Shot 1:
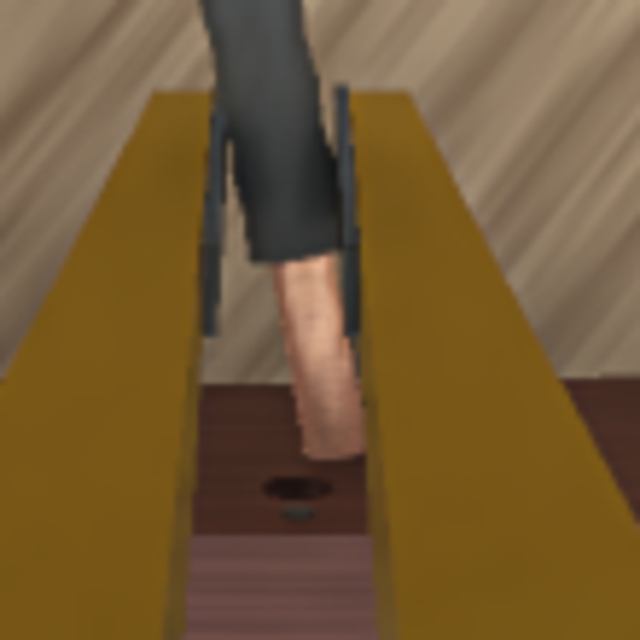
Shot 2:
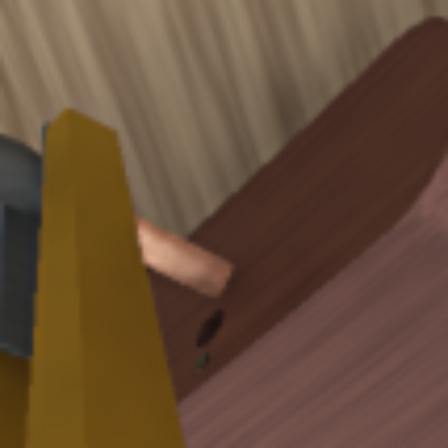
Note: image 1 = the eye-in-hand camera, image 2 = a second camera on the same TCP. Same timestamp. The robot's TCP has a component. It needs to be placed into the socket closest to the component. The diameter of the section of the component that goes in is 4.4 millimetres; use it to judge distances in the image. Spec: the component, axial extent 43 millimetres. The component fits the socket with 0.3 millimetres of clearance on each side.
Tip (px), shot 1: (338, 450)
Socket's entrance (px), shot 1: (297, 487)
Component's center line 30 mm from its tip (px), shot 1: (260, 51)
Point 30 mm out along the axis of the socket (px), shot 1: (297, 74)
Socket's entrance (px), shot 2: (209, 328)
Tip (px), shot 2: (223, 280)
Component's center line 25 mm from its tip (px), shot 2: (26, 180)
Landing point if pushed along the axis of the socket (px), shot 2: (230, 285)
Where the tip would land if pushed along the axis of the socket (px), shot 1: (338, 464)
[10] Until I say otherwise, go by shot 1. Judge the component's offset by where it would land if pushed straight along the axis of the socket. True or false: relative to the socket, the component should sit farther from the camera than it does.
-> False
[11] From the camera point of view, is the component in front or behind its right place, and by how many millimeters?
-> Behind, 4.9 mm
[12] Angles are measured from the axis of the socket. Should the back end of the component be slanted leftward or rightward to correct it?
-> It should be slanted rightward.
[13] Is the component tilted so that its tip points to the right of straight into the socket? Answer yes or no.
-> yes
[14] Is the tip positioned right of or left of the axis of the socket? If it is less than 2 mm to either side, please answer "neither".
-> Right
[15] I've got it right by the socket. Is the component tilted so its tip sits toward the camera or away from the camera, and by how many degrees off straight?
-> Tip toward the camera, 3°
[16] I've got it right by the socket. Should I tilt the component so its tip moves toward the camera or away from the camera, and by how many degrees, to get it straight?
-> Tip away from the camera, 3°
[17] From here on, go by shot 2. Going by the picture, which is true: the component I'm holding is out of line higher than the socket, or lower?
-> higher
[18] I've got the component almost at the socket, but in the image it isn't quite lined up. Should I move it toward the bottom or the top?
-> bottom
